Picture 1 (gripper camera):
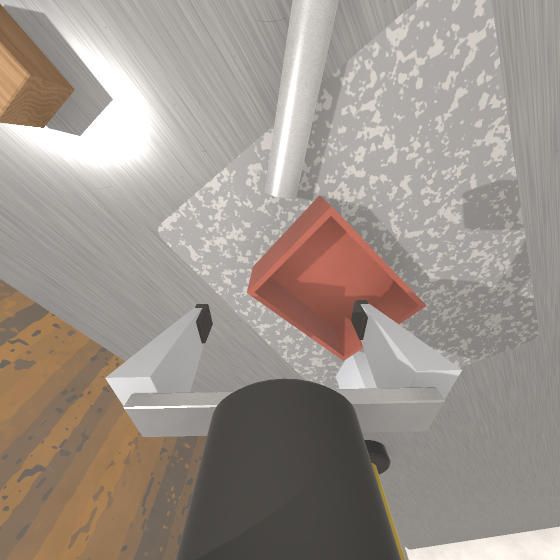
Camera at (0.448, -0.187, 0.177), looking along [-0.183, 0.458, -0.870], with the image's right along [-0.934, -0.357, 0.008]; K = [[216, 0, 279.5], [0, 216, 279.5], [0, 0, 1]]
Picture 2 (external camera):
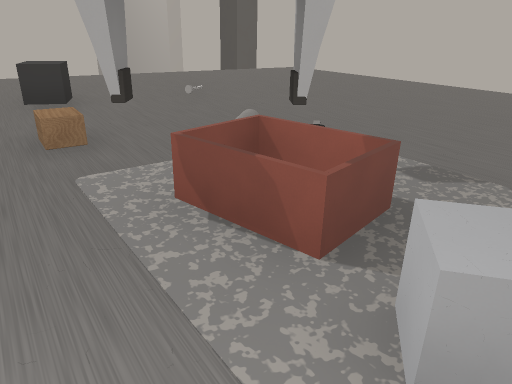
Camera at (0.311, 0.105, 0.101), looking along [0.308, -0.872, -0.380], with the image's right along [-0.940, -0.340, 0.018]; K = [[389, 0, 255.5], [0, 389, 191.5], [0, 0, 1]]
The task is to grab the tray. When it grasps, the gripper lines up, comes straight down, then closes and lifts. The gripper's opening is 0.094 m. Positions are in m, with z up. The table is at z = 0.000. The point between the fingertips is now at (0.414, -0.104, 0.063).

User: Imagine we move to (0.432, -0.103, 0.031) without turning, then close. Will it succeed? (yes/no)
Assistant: yes

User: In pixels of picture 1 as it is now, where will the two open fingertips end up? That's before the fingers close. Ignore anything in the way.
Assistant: (199, 284) and (319, 281)

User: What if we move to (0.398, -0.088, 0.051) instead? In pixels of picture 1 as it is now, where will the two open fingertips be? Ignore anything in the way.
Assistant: (231, 326) and (355, 323)

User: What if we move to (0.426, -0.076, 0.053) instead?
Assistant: (191, 329) and (316, 326)
